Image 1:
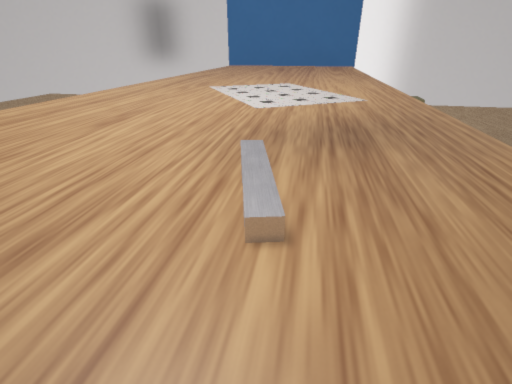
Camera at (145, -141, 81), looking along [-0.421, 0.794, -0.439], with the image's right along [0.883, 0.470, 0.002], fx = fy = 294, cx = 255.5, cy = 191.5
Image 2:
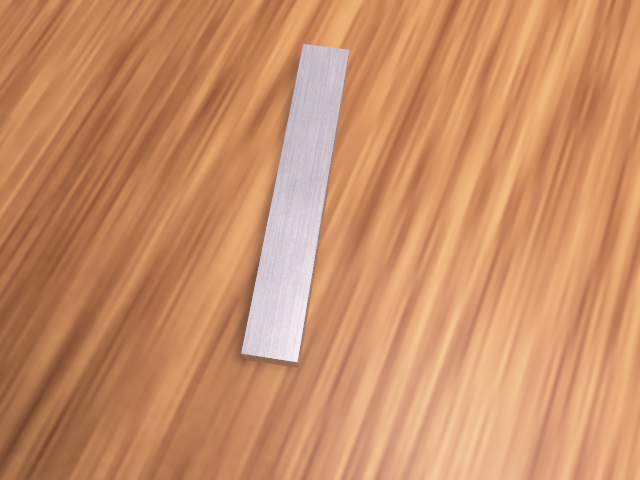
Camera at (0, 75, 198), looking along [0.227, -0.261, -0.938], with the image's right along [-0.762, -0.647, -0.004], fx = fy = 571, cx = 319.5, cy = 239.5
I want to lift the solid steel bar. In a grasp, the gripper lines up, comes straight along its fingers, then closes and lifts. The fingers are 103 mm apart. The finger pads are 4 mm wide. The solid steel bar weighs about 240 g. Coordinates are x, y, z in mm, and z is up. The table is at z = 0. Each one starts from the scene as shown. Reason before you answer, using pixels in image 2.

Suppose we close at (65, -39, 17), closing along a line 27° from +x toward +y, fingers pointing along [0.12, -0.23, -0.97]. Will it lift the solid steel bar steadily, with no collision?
Open fingertips: (254, 59) and (523, 110)
Their height above the table: 17 mm
Way in: clear.
Between the pads: nothing. They close 2 mm short of it.
Answer: No.

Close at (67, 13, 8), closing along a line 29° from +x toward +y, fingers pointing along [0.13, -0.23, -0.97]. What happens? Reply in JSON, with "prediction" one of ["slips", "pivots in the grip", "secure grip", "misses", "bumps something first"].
Open fingertips: (156, 164) and (431, 212)
Their height above the table: 8 mm
Way in: clear.
The fingers overlap it by 6 mm from their tips.
Width at the pads: 17 mm
Once gripped, the pads press on it head-on.
Weight: about 240 g
Center of mass: (301, 194)
The pads can hold that.
Answer: {"prediction": "secure grip"}
